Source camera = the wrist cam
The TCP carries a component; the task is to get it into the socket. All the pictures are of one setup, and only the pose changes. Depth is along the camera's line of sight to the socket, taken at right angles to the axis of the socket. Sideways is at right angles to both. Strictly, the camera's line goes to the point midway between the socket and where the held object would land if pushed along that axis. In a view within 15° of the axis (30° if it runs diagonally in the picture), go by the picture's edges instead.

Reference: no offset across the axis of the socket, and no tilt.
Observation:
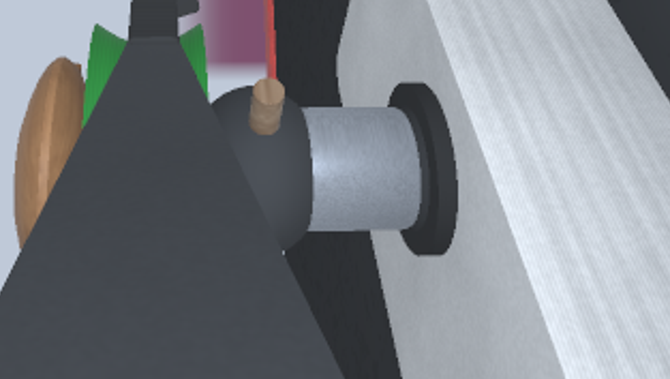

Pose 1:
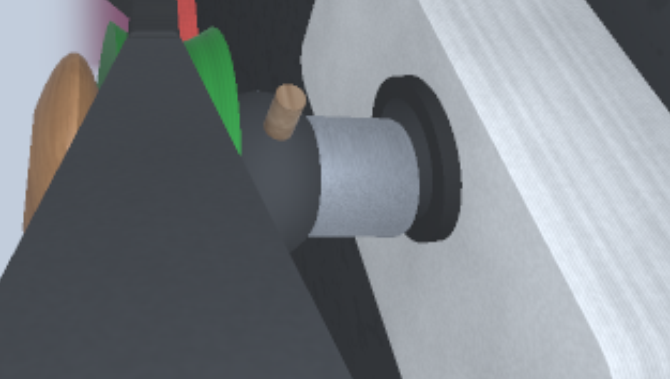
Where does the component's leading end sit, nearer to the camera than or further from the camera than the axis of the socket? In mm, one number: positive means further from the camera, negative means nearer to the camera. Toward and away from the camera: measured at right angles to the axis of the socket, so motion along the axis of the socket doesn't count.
2.9
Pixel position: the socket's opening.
x=404, y=157

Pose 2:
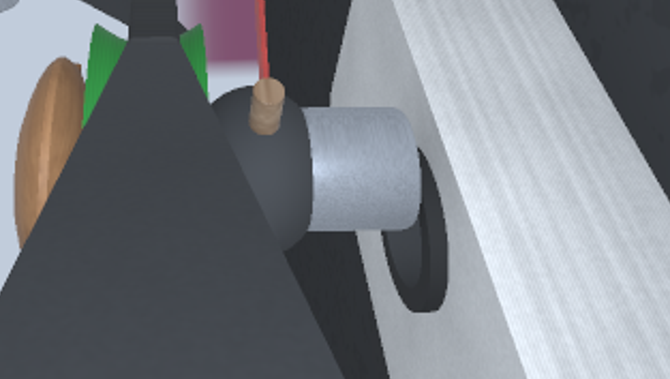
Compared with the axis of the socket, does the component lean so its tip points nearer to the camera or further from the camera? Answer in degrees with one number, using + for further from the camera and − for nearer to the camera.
0
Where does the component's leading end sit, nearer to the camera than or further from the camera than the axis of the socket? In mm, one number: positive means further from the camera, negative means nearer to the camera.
-10.2
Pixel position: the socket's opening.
x=401, y=223
